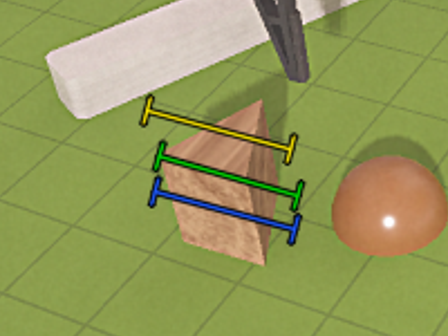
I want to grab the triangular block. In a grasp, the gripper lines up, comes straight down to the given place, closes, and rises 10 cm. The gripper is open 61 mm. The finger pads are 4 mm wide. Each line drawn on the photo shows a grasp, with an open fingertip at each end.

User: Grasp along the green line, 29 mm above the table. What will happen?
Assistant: It's held firmly, and lifts cleanly.
